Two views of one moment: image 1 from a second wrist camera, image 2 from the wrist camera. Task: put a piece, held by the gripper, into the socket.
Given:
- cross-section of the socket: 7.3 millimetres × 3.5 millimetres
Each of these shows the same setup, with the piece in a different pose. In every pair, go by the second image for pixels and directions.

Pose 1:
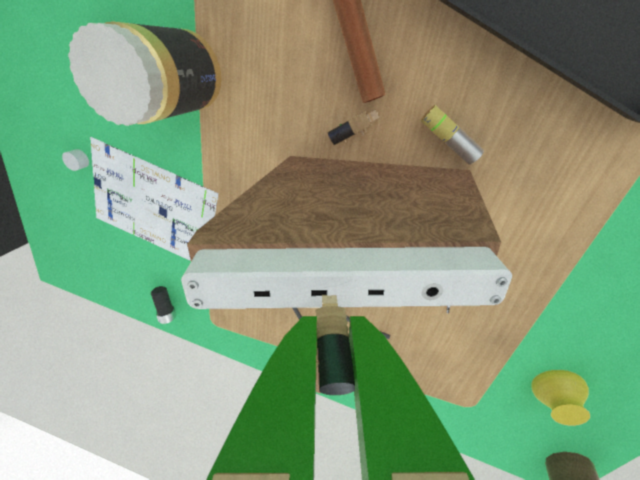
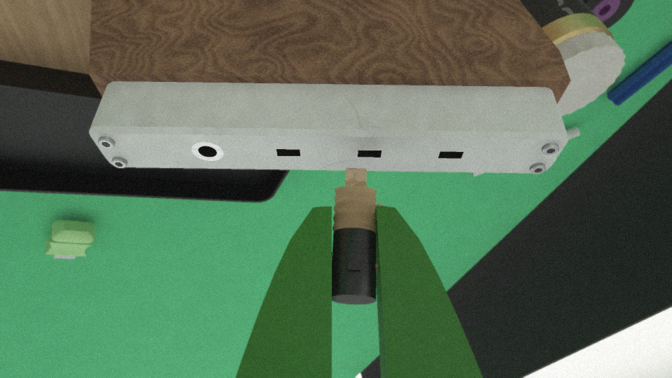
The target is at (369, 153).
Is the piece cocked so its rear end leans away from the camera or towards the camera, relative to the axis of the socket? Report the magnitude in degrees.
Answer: 2° towards
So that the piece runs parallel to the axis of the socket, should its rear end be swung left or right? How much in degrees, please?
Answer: 2° right
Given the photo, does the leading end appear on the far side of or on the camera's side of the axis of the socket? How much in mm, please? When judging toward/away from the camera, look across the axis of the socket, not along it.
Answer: 1.6 mm to the far side
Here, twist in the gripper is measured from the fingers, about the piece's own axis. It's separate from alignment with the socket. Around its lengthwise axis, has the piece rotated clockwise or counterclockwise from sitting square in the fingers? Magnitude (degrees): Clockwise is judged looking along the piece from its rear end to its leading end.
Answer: 0°
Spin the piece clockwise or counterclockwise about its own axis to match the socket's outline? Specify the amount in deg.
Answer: 0°
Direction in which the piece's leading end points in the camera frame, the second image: [0.05, -0.81, 0.58]

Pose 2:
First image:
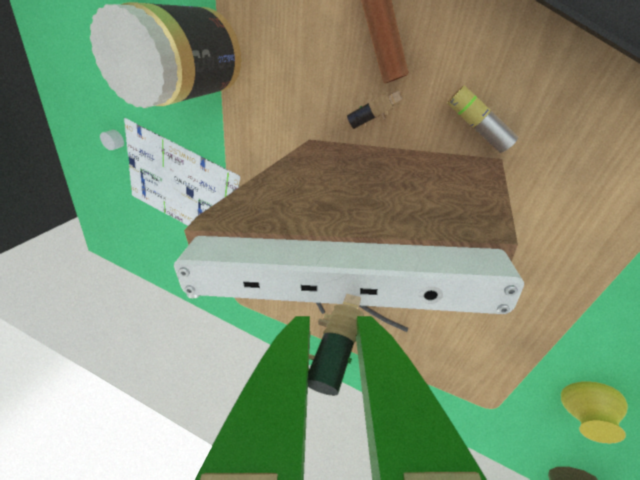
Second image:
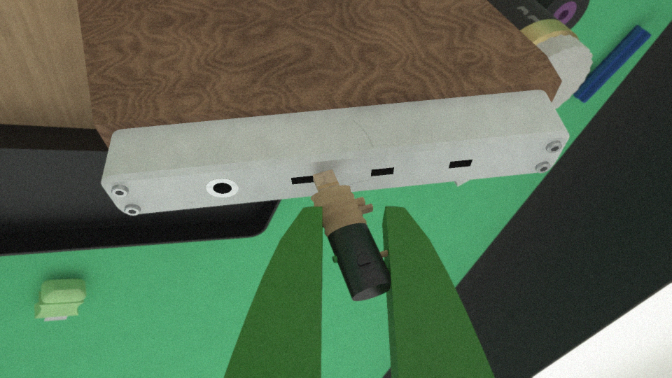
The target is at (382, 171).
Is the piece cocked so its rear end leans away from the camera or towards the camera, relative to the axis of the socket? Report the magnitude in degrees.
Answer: 0°
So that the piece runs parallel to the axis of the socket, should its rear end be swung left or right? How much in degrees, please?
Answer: 13° left
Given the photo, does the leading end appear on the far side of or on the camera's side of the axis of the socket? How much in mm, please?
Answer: 5.2 mm to the camera's side
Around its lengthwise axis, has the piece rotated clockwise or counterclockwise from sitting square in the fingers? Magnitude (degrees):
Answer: 1° counterclockwise
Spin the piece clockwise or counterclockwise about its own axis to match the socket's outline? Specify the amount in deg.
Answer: 1° counterclockwise
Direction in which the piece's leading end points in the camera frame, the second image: [-0.33, -0.74, 0.59]

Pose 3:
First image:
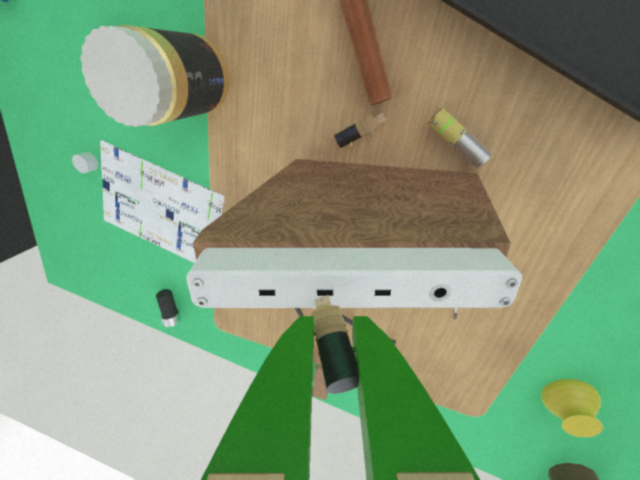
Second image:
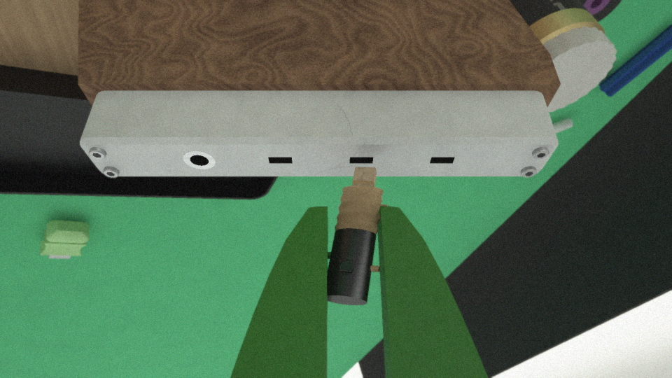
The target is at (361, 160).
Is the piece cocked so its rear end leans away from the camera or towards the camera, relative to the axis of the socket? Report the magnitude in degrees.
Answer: 1° towards
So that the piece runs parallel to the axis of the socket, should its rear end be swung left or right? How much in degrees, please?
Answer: 10° right
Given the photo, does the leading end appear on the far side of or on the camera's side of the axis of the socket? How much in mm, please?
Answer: 0.4 mm to the camera's side
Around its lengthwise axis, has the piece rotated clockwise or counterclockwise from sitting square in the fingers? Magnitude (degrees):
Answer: 12° counterclockwise
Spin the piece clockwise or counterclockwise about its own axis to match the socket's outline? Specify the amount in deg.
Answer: 12° clockwise
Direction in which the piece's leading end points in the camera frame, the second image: [0.17, -0.83, 0.53]
